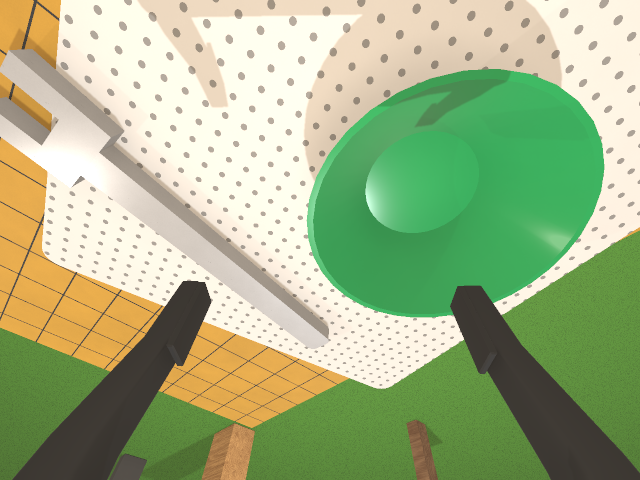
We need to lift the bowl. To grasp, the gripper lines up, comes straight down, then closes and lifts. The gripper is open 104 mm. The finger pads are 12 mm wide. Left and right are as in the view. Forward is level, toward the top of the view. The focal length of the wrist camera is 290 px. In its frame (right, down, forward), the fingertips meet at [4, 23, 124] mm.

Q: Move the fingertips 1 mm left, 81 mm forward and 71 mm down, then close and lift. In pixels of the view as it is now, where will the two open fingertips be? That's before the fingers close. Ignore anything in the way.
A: [220, 58] and [445, 56]

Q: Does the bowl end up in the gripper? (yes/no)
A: no

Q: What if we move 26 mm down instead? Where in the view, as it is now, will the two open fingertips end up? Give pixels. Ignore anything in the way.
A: [226, 254] and [434, 257]

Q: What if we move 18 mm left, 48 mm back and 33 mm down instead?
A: [216, 307] and [384, 310]
